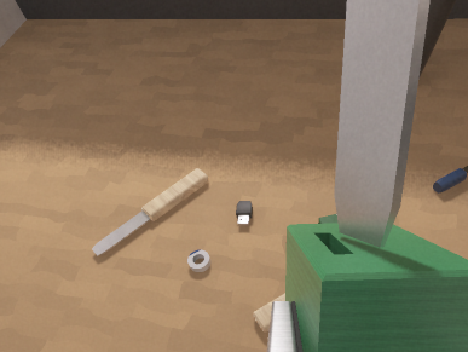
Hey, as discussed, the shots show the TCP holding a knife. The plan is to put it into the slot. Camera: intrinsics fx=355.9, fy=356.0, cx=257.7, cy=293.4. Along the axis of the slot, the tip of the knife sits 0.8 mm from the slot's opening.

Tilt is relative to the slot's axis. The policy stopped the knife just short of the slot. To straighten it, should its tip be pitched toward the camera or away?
Its tip should be pitched toward the camera.
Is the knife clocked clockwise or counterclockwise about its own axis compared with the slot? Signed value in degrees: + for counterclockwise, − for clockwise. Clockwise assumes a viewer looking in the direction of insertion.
22
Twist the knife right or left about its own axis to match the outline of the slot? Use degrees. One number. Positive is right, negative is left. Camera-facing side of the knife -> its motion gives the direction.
-22
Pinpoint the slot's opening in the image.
(331, 242)
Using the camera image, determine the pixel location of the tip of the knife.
(360, 239)
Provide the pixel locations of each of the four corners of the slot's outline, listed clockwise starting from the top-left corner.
(313, 232), (329, 232), (354, 254), (333, 254)
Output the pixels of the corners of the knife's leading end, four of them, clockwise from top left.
(339, 232), (343, 231), (384, 246), (379, 247)
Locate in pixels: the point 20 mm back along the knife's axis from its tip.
(370, 133)
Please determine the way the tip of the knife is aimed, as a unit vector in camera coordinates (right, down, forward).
[0.02, 0.91, 0.42]
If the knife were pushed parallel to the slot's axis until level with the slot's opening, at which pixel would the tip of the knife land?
(359, 242)
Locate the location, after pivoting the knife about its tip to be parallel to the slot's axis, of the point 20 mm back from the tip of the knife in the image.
(370, 133)
